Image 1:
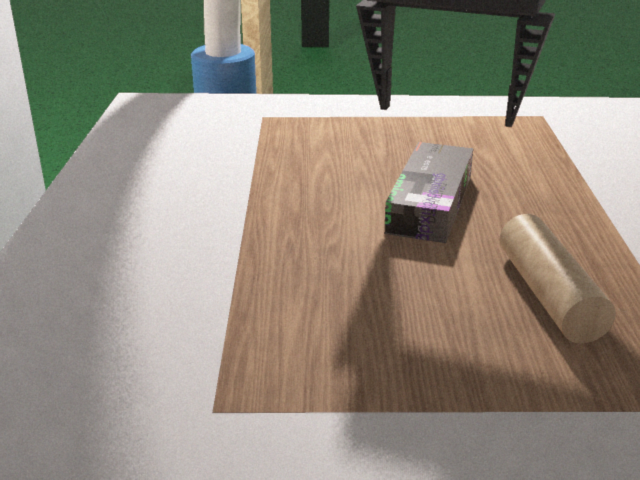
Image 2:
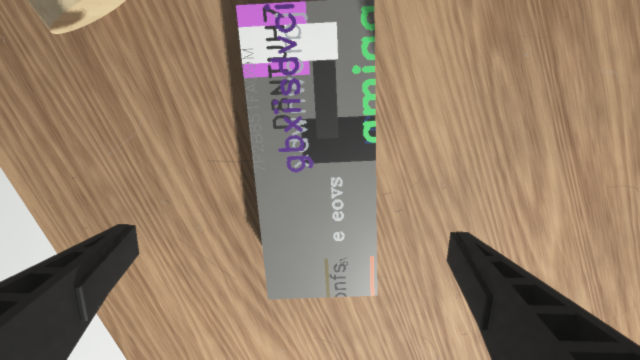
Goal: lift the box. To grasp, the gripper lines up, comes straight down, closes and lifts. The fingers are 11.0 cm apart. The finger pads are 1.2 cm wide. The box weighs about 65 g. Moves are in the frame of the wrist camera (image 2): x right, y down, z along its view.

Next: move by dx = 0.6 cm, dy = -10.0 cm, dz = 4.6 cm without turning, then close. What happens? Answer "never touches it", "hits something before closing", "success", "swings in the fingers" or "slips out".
success

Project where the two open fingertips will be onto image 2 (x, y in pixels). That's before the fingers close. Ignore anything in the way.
(192, 8) and (432, 13)
